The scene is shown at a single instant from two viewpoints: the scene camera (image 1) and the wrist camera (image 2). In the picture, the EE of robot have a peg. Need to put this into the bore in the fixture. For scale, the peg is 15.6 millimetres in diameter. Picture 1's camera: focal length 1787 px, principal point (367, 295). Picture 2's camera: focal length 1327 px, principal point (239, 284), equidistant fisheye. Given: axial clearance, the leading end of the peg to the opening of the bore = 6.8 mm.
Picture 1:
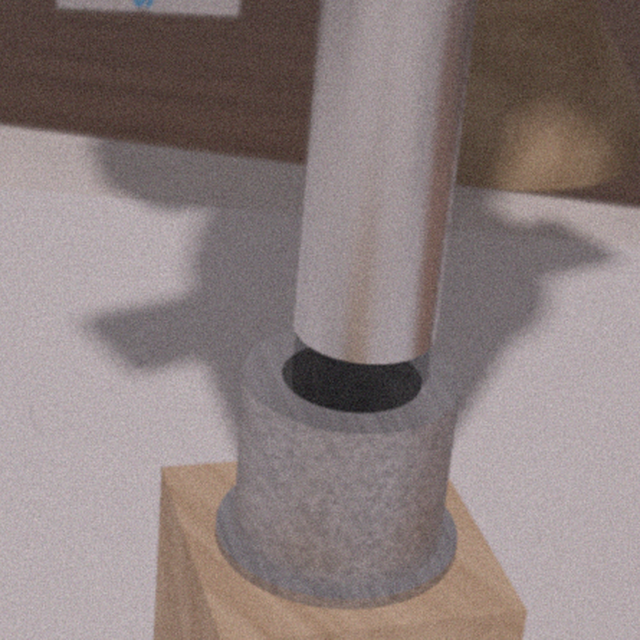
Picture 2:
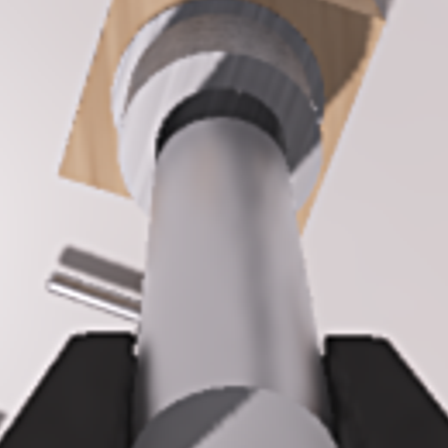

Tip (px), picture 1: (364, 328)
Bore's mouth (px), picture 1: (352, 376)
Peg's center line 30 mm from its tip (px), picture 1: (391, 70)
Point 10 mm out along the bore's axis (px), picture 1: (360, 297)
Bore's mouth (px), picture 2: (220, 151)
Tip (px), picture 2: (221, 182)
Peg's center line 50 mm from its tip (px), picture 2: (230, 399)
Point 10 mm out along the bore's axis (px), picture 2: (221, 180)
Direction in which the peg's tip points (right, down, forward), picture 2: [-0.03, -0.42, 0.91]
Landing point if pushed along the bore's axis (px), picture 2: (220, 162)
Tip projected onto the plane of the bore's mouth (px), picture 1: (359, 382)
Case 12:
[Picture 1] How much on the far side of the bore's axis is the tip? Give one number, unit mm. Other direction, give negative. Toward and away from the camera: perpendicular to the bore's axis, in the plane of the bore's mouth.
-1.2
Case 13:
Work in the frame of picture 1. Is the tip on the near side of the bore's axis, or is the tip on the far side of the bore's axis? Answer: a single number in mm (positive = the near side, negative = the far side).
+1.2
